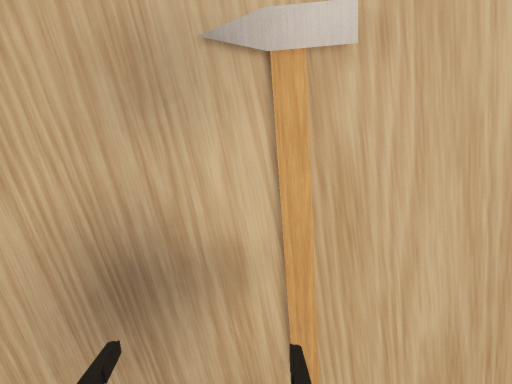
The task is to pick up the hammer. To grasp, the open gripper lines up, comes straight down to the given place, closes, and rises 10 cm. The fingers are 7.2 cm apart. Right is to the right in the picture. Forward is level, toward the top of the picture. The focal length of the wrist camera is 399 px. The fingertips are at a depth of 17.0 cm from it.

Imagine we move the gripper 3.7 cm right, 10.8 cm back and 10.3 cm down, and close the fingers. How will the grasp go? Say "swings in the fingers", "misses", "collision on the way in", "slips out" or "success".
swings in the fingers
